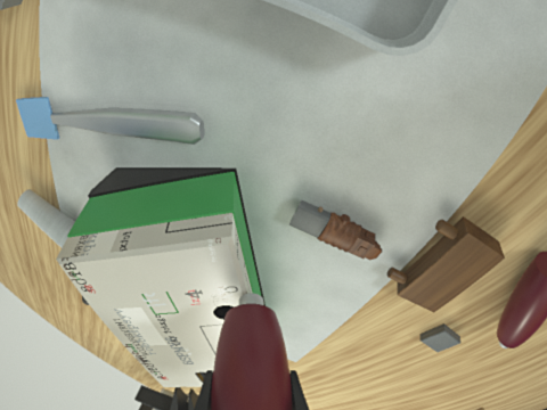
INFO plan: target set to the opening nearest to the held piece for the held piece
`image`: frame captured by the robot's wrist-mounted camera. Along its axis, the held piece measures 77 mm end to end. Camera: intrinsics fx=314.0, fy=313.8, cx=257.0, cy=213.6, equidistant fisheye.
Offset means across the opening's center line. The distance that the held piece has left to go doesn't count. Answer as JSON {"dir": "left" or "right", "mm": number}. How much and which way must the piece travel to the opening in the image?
{"dir": "left", "mm": 12}
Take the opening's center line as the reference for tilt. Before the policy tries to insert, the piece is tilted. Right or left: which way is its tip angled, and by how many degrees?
Right, 2 degrees
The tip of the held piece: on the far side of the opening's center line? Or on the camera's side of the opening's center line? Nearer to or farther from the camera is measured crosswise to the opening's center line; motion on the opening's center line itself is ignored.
camera's side
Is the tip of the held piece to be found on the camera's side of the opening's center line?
yes
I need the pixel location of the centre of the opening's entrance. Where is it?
[226, 312]
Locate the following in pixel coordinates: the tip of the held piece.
[251, 300]
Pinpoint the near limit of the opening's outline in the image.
[225, 305]
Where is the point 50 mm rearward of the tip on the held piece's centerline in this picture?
[251, 406]
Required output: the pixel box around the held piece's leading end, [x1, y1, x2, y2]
[239, 293, 262, 307]
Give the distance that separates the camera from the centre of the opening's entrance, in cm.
15.1 cm
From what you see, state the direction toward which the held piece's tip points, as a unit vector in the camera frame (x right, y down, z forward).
[-0.02, -0.60, 0.80]
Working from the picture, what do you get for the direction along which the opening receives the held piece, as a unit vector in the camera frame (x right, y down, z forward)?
[-0.05, -0.60, 0.80]
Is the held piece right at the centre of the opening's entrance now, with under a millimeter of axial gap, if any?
yes
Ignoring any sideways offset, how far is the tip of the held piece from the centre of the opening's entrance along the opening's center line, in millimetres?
0 mm
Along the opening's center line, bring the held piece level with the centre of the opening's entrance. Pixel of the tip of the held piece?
[251, 299]
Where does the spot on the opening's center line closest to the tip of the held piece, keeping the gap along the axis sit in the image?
[226, 313]
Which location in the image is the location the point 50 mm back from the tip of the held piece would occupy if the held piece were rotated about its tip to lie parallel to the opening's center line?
[256, 407]
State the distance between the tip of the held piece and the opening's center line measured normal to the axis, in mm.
15 mm
